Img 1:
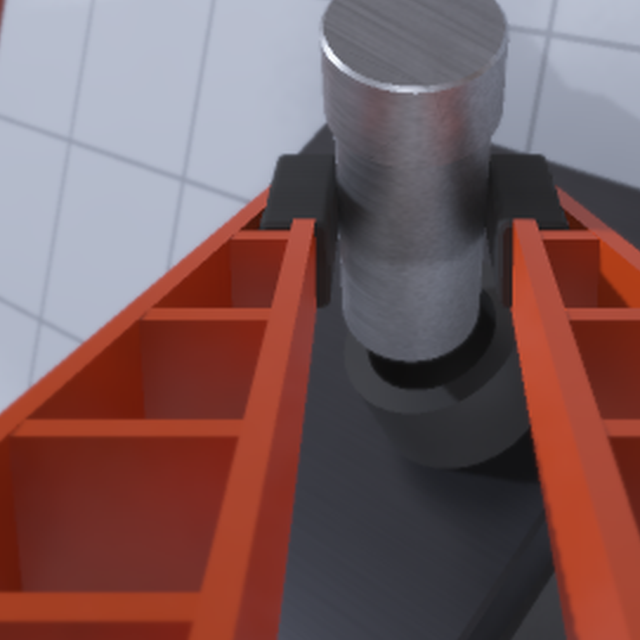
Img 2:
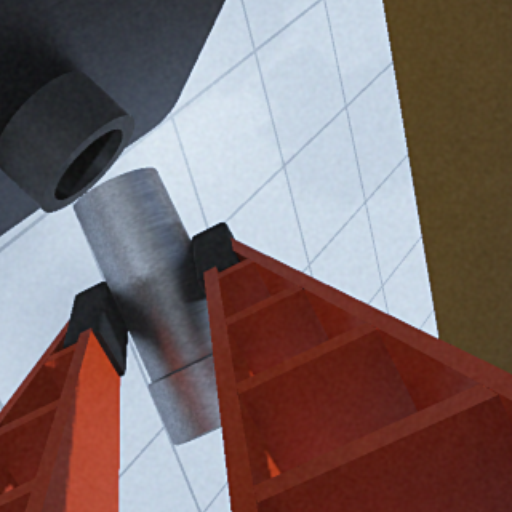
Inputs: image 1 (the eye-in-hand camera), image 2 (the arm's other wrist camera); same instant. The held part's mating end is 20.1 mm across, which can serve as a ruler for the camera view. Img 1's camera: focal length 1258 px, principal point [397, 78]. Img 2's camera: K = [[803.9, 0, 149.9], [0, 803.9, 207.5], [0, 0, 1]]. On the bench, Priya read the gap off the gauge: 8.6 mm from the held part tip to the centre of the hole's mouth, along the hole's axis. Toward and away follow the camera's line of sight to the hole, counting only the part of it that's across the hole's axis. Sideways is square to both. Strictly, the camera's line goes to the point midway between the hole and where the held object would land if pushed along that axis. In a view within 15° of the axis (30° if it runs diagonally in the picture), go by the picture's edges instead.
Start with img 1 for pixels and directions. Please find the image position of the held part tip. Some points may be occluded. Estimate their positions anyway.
[410, 303]
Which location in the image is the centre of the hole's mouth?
[430, 331]
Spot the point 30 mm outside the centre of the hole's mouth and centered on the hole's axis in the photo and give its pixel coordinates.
[357, 201]
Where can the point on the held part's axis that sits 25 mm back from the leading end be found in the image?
[412, 188]
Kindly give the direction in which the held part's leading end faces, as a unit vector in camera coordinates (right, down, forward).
[0.00, 0.73, 0.68]
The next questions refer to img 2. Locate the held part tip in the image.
[115, 190]
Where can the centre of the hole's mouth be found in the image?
[89, 165]
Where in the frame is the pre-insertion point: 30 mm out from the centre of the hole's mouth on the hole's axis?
[187, 257]
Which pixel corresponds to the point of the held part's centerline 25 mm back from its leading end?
[164, 293]
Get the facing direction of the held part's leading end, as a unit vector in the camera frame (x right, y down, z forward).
[-0.42, -0.88, 0.21]
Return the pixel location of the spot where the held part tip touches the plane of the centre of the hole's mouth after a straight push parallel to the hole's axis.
[88, 163]
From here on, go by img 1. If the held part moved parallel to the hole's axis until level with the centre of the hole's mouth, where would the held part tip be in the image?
[430, 338]
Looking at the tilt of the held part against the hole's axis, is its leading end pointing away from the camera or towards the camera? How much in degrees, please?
11° away
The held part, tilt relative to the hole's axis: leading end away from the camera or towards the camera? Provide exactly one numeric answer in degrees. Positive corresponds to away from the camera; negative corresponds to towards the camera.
+11
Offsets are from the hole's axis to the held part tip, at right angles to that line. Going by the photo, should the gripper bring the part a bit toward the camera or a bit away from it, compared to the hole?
A bit away from the camera, 1.1 mm.
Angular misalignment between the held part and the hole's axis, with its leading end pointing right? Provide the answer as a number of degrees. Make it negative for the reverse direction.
-18
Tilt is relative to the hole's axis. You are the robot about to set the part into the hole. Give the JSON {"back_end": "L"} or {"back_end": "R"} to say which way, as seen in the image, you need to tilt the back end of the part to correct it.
{"back_end": "L"}
